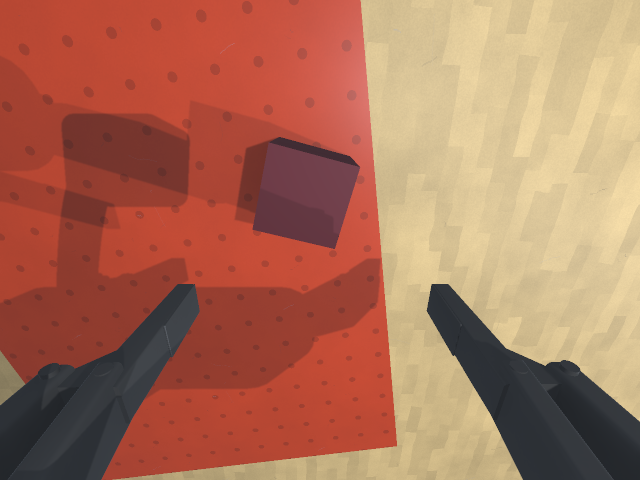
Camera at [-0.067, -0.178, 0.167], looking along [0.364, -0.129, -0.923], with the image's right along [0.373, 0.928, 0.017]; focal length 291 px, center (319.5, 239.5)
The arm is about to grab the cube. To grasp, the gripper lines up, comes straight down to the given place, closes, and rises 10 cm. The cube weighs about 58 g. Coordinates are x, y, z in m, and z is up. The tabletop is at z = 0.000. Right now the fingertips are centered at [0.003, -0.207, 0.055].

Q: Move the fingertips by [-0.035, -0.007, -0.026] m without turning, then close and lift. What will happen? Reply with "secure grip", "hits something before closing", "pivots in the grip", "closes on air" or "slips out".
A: secure grip
